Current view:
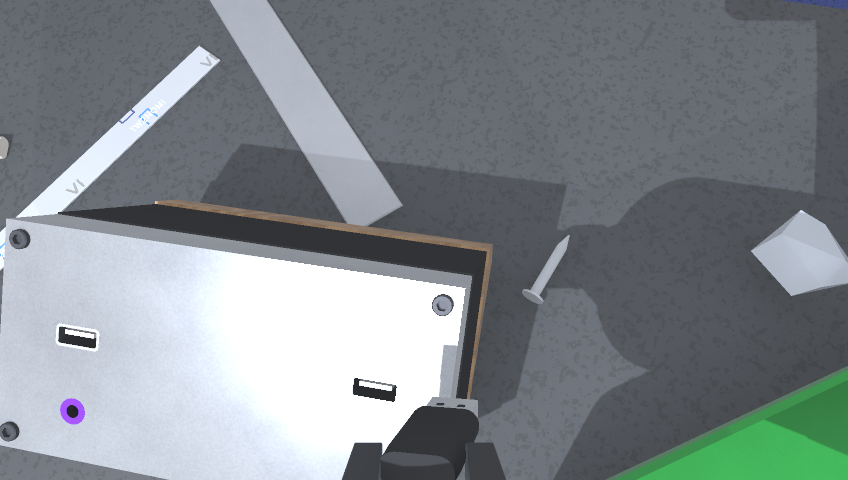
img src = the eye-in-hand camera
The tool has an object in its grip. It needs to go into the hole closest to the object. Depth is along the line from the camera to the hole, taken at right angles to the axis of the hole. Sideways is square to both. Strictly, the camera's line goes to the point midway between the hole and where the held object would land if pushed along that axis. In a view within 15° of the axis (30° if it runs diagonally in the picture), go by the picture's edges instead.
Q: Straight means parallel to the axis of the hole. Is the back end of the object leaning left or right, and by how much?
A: Left, 4°

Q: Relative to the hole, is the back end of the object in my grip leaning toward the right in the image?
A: No

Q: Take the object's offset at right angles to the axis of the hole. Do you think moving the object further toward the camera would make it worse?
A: Yes

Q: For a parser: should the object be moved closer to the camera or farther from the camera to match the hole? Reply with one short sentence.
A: It should be moved farther from the camera.

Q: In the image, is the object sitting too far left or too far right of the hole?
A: Right

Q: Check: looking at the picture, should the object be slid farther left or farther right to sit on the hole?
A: Farther left

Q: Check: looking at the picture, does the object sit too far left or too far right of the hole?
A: Too far right

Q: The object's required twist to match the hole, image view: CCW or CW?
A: CW
